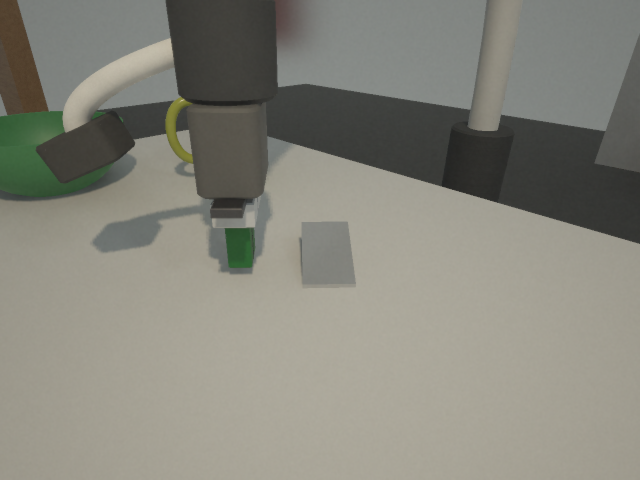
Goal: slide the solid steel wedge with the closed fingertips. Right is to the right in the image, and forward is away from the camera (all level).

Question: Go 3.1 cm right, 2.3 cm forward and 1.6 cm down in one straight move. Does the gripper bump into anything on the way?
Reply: Yes.
